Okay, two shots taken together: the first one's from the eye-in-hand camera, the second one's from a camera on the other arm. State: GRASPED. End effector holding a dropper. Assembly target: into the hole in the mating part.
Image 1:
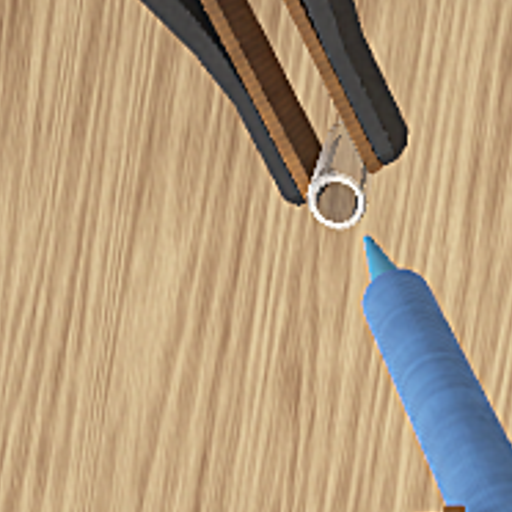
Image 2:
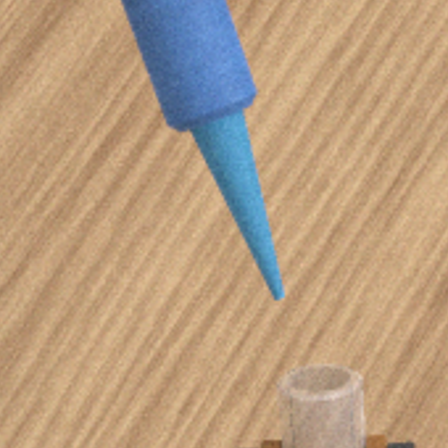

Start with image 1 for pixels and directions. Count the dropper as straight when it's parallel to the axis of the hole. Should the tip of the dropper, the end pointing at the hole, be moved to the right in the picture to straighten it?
Yes
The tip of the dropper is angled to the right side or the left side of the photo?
It is angled to the left side.
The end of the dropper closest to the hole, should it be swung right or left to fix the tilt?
It should be swung right.
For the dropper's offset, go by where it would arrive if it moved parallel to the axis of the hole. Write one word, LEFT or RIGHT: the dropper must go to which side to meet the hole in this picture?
LEFT
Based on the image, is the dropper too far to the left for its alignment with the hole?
No
